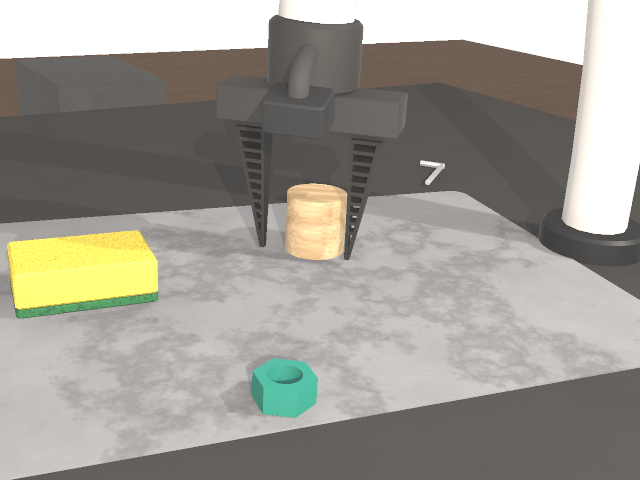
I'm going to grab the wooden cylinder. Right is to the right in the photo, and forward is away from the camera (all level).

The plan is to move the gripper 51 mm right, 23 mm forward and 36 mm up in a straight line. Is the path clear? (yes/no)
no
